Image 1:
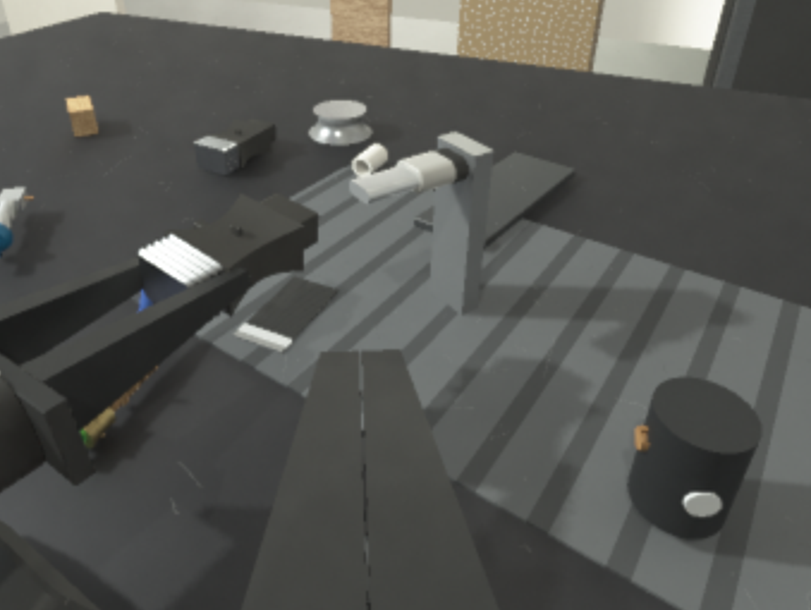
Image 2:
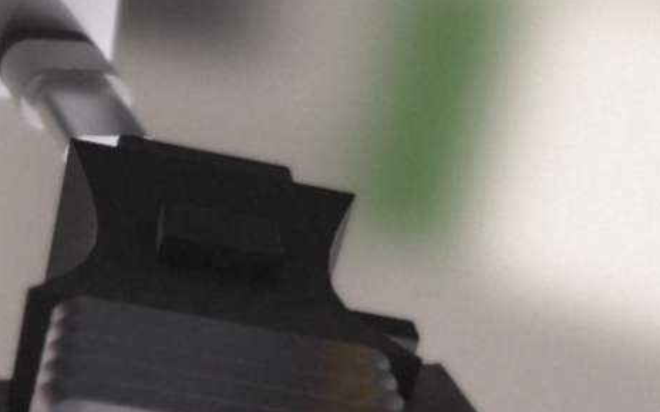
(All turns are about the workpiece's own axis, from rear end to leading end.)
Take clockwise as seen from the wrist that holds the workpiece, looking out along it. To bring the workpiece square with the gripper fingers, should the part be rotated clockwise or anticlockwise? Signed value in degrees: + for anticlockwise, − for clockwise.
14
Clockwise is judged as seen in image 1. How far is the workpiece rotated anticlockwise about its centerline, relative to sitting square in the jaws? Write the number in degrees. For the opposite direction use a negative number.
-14
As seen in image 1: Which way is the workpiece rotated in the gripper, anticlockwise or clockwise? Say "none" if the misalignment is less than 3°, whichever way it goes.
clockwise
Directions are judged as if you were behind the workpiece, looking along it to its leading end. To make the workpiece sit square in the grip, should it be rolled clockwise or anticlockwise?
anticlockwise
